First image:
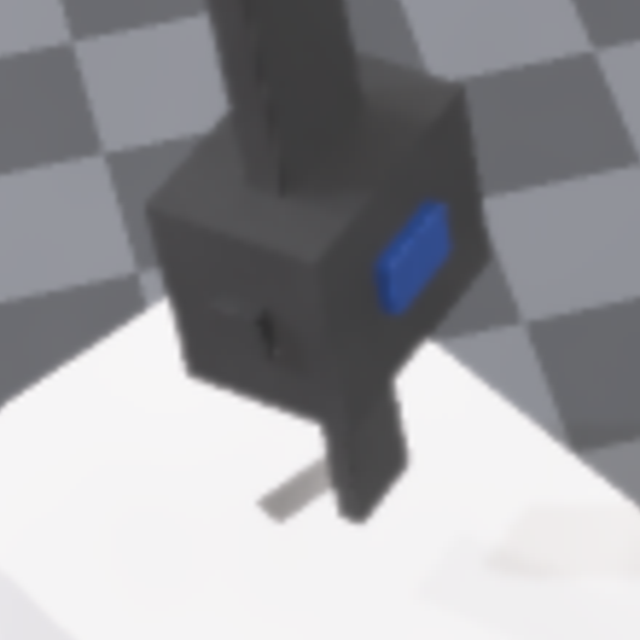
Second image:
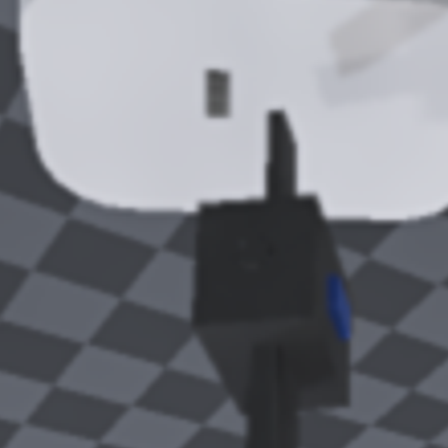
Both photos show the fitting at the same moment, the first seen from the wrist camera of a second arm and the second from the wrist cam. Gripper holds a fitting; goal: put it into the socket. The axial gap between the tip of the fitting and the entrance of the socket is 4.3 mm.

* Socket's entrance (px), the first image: [306, 486]
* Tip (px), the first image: [375, 492]
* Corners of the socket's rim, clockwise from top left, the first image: [253, 502], [333, 447], [359, 469], [279, 525]
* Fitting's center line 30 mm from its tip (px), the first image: [297, 102]
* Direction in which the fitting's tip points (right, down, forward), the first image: [0.12, 0.72, 0.68]
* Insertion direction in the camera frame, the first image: [0.04, 0.69, 0.72]
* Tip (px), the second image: [283, 128]
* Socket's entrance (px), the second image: [218, 94]
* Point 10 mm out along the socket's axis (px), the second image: [223, 176]
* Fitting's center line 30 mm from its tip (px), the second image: [274, 397]
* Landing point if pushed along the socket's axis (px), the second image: [280, 95]
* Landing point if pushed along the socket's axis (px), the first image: [379, 538]
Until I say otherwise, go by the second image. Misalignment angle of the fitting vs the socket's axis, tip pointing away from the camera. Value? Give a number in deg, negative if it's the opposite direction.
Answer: -1.4
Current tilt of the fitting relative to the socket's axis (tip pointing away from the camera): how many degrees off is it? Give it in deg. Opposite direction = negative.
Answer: -1.4
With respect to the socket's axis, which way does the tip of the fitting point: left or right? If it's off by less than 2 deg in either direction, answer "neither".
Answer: Right
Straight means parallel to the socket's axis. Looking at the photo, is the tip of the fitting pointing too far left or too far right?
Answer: It's pointing too far right.
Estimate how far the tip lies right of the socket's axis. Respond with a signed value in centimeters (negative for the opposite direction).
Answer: 0.6
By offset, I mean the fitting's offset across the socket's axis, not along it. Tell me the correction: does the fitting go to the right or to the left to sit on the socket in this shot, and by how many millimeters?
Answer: To the left, 6 millimeters
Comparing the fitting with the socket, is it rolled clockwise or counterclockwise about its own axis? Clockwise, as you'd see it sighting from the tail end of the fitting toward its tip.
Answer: Counterclockwise
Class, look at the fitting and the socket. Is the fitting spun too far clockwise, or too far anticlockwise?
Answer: anticlockwise
